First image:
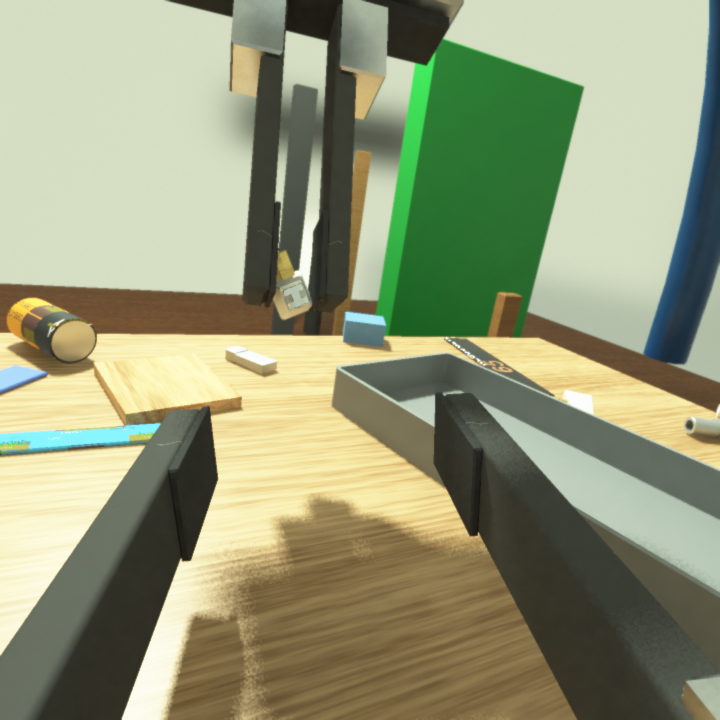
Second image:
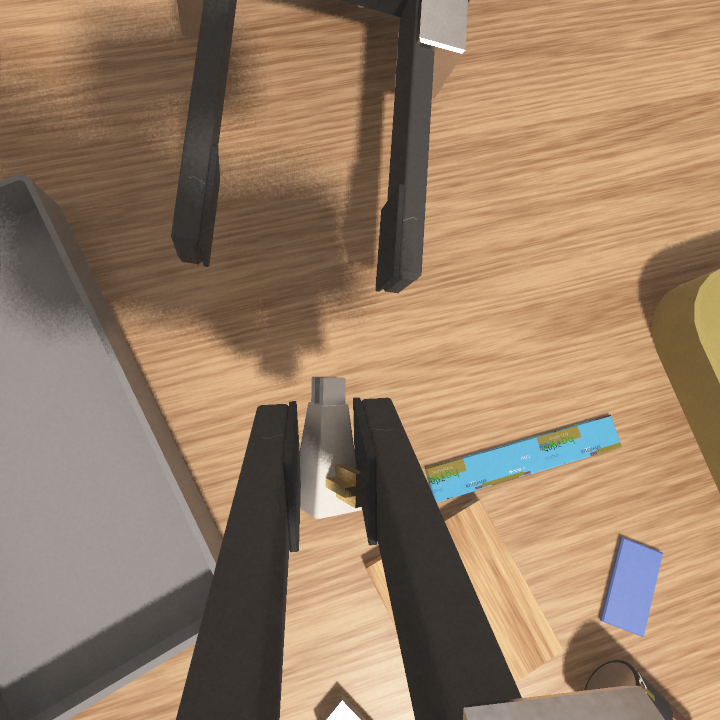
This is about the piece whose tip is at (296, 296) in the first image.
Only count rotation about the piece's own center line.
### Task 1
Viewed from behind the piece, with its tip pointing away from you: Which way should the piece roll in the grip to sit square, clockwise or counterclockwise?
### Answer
Counterclockwise
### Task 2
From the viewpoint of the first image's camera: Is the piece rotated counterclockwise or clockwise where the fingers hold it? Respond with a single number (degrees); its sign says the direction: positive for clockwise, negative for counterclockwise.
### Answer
-27.4
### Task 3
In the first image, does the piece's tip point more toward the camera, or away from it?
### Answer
Toward
